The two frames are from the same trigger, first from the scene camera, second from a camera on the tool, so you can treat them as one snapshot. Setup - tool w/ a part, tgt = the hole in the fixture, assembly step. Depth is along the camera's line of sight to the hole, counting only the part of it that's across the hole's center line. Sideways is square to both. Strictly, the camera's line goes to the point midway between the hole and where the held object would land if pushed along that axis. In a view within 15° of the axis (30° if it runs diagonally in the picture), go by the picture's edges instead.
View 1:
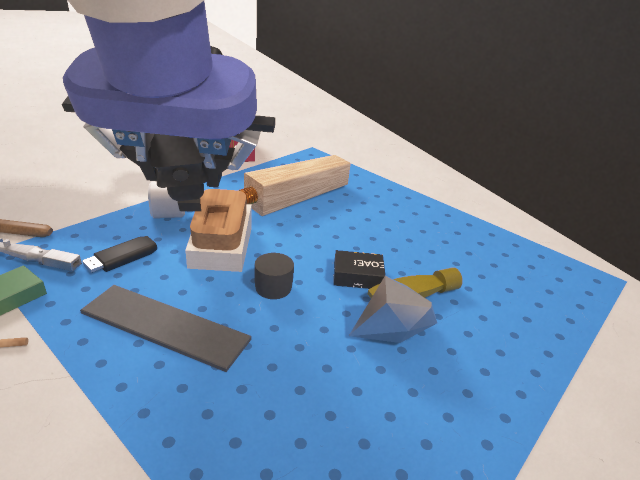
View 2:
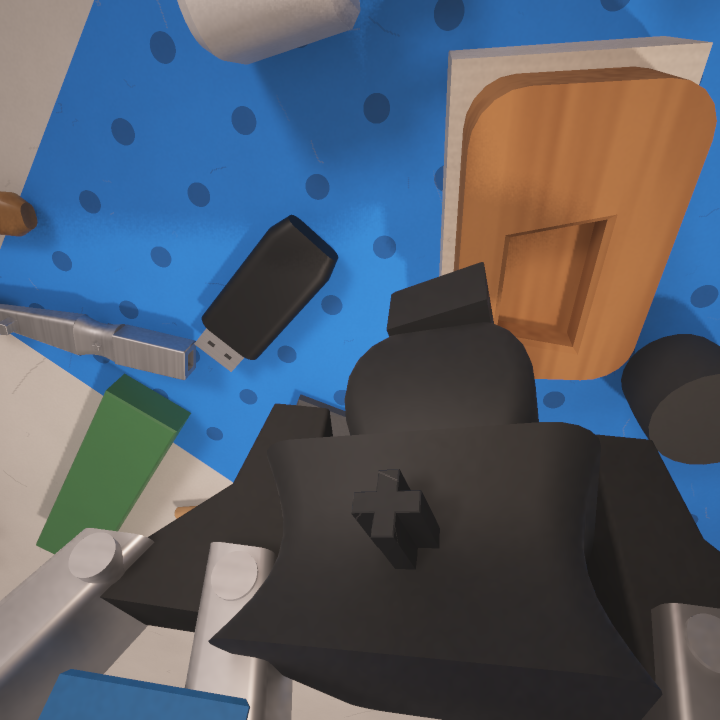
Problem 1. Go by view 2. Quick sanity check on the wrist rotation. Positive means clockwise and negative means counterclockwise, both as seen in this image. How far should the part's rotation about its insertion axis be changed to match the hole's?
14°
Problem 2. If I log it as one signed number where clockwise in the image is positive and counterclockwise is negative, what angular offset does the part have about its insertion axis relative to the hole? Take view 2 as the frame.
-14°
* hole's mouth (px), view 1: [216, 215]
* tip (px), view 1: [189, 200]
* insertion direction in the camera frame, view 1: [-0.08, 0.75, 0.65]
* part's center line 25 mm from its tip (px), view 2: [448, 452]
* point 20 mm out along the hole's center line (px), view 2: [570, 354]
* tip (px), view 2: [449, 327]
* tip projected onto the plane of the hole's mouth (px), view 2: [447, 291]
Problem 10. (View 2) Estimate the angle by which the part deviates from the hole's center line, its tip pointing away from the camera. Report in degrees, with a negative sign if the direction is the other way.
-10
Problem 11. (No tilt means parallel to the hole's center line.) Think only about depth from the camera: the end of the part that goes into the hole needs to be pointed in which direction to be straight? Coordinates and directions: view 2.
Away from the camera
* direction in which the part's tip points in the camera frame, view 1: [-0.06, 0.63, 0.78]
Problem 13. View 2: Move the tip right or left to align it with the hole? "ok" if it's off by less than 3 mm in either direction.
right
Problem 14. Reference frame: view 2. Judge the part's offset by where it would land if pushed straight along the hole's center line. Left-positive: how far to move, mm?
-17.7 mm
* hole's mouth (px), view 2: [546, 291]
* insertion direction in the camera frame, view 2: [0.13, -0.61, 0.78]
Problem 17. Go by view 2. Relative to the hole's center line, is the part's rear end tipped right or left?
left
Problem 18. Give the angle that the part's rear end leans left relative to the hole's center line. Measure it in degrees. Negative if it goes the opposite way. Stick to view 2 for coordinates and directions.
4
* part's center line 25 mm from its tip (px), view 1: [184, 175]
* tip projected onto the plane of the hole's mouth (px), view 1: [191, 213]
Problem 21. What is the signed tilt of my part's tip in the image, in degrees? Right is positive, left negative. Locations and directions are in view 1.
4°
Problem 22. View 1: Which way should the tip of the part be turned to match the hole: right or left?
Left
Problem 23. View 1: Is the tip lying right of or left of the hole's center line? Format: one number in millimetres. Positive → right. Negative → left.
-17.9
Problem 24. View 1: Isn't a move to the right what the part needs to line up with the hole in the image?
Yes
